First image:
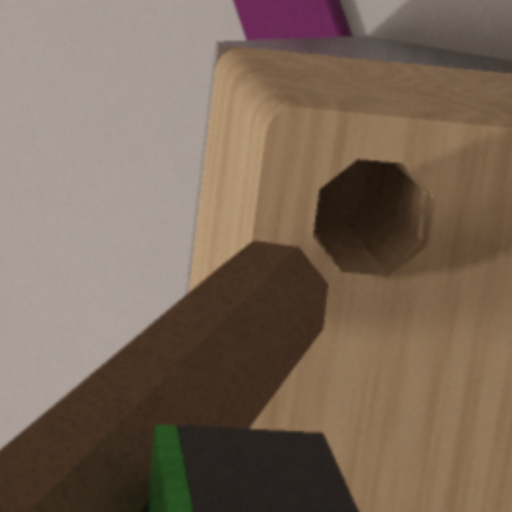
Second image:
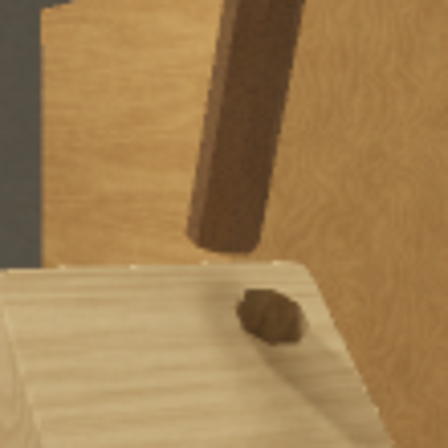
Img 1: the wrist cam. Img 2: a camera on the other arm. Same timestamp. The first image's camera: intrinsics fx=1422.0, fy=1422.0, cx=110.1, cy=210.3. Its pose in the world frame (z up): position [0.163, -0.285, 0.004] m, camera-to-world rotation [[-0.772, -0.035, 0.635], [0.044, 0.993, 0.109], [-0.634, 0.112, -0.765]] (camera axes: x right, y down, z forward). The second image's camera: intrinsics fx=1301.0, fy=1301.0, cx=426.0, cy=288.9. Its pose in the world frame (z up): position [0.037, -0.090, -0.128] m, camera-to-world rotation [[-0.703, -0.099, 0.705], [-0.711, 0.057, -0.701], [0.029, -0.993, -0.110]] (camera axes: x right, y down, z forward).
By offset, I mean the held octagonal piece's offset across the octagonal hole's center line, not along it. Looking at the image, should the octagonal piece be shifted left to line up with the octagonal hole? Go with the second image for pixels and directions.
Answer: No

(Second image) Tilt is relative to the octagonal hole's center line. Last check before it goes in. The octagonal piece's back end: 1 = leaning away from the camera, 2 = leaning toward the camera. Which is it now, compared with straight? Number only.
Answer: 1

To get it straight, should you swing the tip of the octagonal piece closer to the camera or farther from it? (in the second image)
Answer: farther

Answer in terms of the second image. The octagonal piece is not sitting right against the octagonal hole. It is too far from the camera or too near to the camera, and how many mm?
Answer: Too far from the camera, by 5.7 mm.

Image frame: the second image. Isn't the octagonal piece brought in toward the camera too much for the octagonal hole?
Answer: No

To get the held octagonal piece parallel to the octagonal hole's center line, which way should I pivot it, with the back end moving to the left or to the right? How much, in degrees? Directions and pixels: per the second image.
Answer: 12° right
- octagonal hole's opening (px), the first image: (373, 218)
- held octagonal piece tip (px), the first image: (270, 297)
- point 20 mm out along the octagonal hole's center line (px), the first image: (407, 256)
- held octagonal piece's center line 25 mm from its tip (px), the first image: (220, 349)
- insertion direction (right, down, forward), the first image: [-0.03, -0.23, 0.97]
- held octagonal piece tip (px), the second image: (222, 240)
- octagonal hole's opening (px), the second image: (272, 316)
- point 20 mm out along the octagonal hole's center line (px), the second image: (302, 251)
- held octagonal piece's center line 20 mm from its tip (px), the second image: (237, 152)
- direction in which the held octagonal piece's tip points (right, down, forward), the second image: [-0.22, 0.90, 0.39]
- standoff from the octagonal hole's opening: 9.2 mm
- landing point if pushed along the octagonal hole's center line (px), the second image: (210, 270)
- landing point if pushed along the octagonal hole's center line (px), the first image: (261, 278)

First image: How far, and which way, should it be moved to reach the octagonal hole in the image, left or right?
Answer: 15.0 mm right

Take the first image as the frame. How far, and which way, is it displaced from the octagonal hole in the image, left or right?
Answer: 15.0 mm left
